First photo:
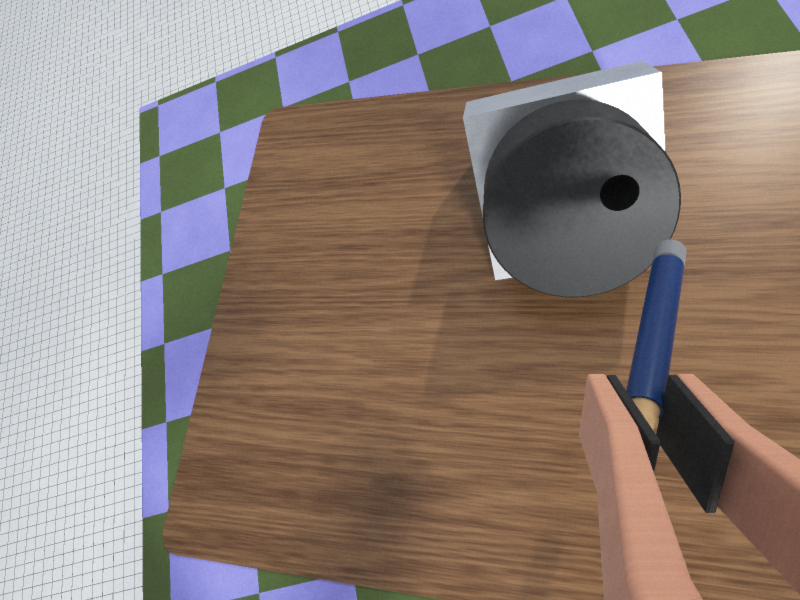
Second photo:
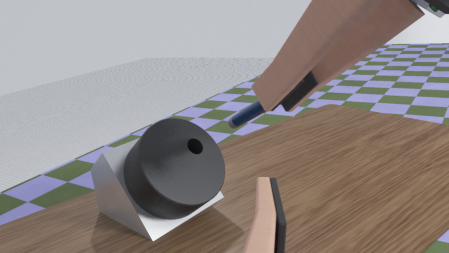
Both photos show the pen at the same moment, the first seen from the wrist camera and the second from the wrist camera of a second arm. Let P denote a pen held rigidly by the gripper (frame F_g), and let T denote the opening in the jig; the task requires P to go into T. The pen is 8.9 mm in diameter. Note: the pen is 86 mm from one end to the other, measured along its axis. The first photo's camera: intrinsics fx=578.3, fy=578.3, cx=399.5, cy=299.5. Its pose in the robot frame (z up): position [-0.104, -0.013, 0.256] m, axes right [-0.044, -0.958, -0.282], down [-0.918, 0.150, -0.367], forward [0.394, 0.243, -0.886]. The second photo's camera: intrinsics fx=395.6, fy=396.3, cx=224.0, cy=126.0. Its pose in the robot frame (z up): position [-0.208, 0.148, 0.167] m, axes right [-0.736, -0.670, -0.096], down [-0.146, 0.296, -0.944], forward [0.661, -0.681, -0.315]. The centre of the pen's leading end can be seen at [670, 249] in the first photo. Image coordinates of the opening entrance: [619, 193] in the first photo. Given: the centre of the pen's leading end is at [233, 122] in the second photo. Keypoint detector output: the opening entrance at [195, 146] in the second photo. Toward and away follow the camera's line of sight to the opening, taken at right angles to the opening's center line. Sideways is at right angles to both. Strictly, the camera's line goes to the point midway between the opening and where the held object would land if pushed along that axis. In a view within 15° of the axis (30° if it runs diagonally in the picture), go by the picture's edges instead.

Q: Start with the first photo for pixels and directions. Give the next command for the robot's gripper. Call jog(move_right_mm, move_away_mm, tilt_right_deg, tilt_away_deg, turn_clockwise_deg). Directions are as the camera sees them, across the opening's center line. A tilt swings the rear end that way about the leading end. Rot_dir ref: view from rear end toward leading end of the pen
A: jog(-4.7, -7.5, 21, -1, 0)
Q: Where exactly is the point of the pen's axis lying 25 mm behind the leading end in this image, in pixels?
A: [661, 301]
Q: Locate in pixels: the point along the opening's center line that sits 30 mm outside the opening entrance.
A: [636, 223]
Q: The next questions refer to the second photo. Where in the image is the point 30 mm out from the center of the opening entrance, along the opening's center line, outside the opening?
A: [213, 128]
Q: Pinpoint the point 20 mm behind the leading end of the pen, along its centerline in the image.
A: [244, 116]
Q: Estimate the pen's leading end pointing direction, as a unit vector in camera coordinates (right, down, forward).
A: [-0.35, 0.21, 0.91]
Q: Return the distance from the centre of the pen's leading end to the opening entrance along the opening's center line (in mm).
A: 42.9
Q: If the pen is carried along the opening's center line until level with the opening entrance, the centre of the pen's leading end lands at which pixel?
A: [204, 148]
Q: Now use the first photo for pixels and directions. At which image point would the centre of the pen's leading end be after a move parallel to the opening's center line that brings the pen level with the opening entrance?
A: [640, 202]
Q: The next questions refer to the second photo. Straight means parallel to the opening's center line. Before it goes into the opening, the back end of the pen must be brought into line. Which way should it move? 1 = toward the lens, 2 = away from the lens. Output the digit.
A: 2
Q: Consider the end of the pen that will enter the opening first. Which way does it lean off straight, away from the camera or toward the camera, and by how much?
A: Away from the camera, 21°
